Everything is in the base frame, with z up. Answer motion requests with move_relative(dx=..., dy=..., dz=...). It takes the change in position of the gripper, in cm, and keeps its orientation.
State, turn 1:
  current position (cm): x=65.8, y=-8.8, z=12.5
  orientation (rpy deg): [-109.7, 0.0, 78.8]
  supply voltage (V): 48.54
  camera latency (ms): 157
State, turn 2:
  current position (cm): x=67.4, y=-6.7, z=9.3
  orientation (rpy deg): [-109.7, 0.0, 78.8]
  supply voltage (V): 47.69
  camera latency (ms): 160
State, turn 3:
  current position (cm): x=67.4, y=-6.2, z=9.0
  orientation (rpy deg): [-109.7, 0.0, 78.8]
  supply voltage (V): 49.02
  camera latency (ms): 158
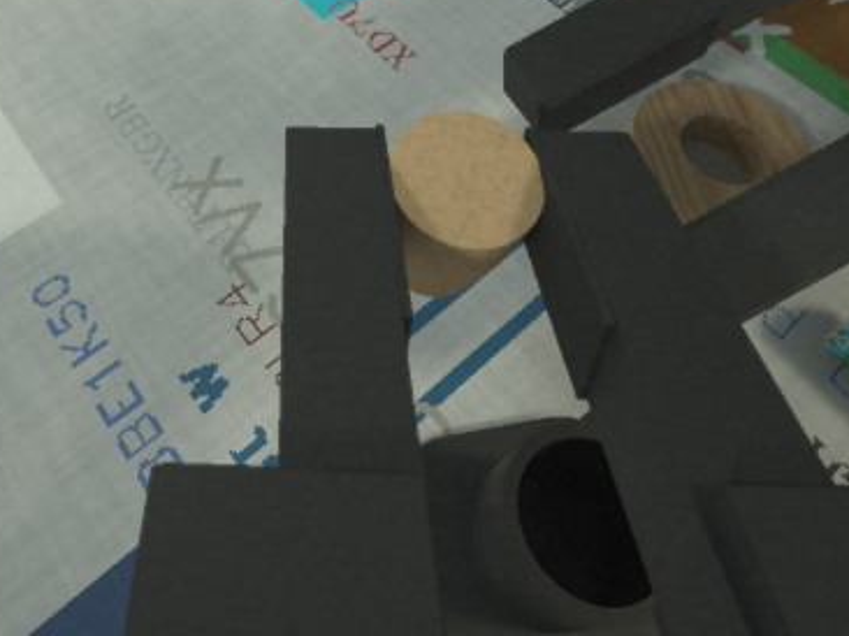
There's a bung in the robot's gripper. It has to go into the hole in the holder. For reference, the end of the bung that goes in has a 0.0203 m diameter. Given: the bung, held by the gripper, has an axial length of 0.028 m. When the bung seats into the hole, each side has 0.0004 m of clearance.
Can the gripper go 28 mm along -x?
move_relative(dx=-2.8, dy=0.0, dz=0.0)

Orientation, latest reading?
[-109.7, 0.0, 78.8]
